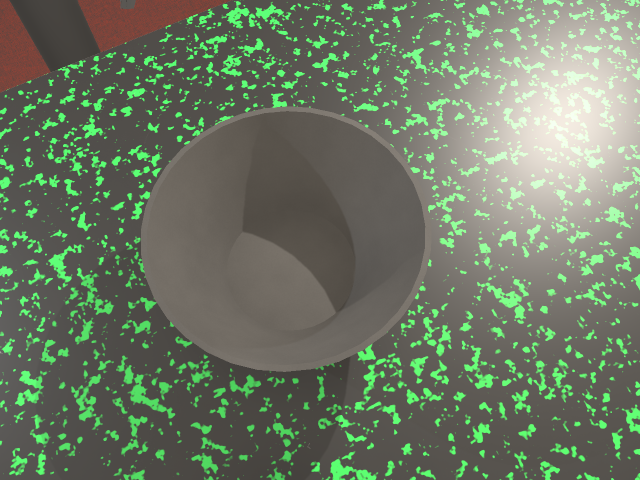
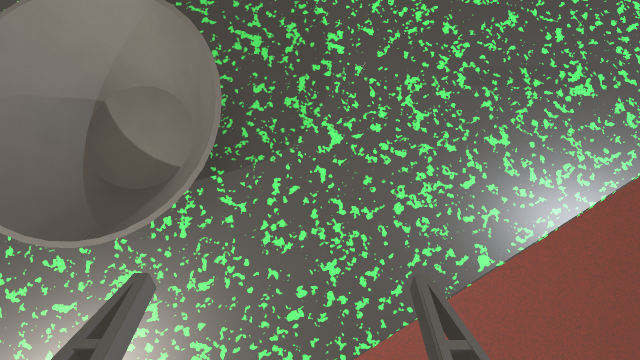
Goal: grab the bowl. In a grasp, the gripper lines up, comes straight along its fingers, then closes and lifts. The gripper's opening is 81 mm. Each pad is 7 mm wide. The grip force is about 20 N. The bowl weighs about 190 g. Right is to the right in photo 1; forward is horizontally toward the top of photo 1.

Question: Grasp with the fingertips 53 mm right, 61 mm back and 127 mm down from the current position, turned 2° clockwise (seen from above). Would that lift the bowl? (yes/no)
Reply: no
